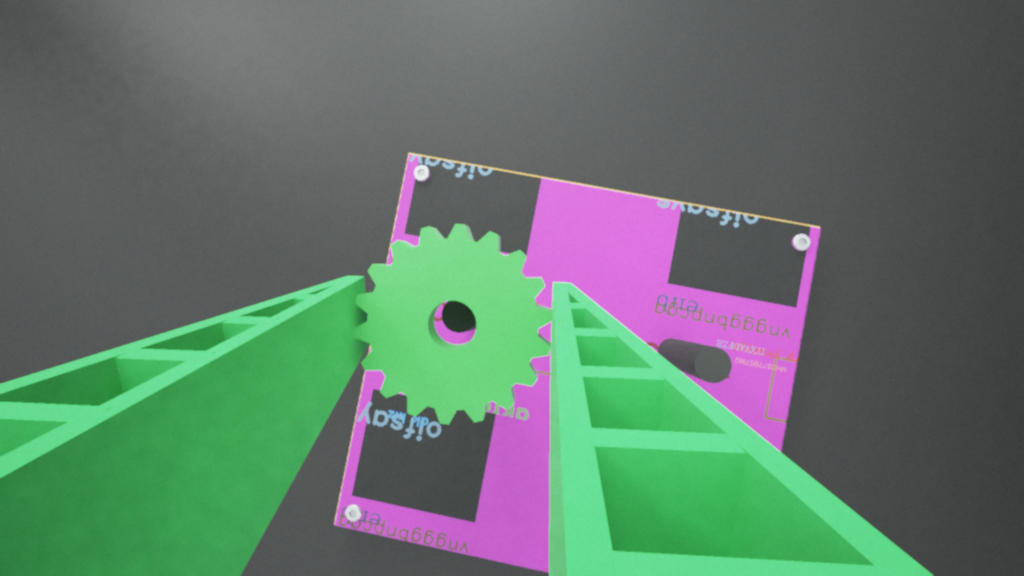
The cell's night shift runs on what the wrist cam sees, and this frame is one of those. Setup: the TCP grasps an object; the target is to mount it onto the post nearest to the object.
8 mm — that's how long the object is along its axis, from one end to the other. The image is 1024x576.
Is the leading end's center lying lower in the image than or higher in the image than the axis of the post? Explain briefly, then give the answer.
Leading end at (457, 321), post at (459, 315)
Gap along the axis ≈ 2.0 mm
Pushed straight on, it lands at (458, 321)
Its miss has a component of 6.2 px toward the bottom of the picture
Scale that way ≈ 4.29 px/mm
Offset = 6.2 / 4.29 = 1.4 mm
Answer: lower

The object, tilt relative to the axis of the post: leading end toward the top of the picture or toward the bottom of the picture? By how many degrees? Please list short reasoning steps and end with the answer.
Leading end at (457, 321)
10 mm back along its center line: (450, 326)
If it were straight, that would be at (450, 322)
The difference has a component of 3.9 px toward the bottom of the picture
At about 4.71 px/mm, that's 3.9 / 4.71 = 0.8 mm
Its rear end leans asin(0.8 / 10) = 5° that way, so its leading end points toward the top of the picture
Answer: up, 5 degrees
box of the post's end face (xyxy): [441, 297, 476, 332]
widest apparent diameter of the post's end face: 36 px
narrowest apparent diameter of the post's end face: 35 px
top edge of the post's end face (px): (459, 297)
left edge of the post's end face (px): (441, 315)
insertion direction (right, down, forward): [0.05, 0.04, 1.00]
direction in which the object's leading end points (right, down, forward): [0.06, -0.04, 1.00]
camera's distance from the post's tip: 13.5 cm
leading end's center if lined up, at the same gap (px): (457, 315)
